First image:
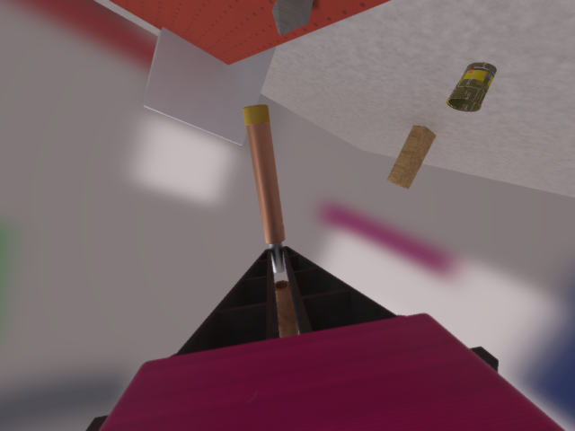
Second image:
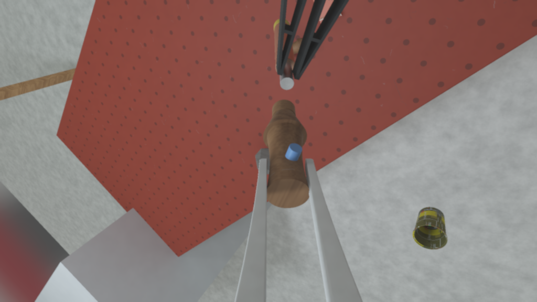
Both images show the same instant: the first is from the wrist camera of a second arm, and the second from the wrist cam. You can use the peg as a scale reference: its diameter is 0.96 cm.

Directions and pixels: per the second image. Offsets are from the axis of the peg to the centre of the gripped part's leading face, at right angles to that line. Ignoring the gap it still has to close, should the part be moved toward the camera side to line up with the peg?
Yes
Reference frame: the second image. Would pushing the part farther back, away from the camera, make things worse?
Yes
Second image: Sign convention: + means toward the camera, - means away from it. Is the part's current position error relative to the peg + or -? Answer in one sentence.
The error is -.
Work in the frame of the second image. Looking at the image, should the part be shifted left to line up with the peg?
No
